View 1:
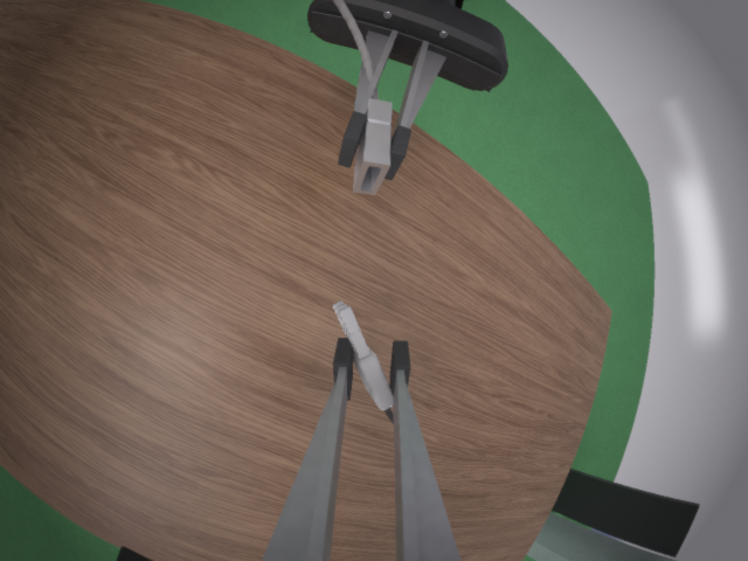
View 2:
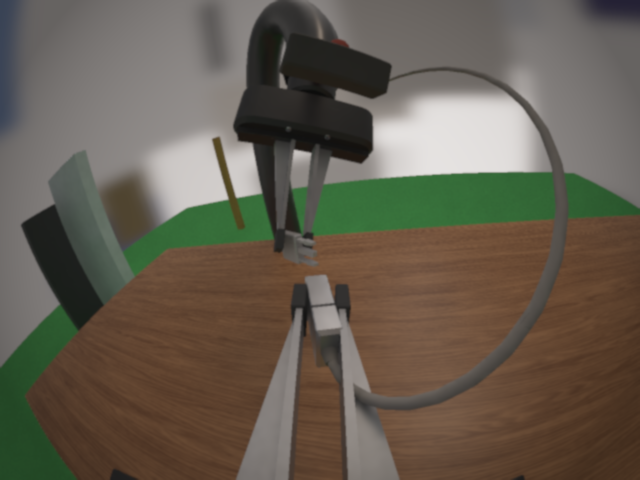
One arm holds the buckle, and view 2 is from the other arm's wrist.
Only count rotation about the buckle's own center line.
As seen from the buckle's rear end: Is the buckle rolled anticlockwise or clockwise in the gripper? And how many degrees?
19° clockwise
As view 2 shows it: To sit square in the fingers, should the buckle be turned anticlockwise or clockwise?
Clockwise
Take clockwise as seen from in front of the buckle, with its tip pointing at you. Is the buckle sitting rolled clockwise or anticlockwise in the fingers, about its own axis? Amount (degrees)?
19° anticlockwise
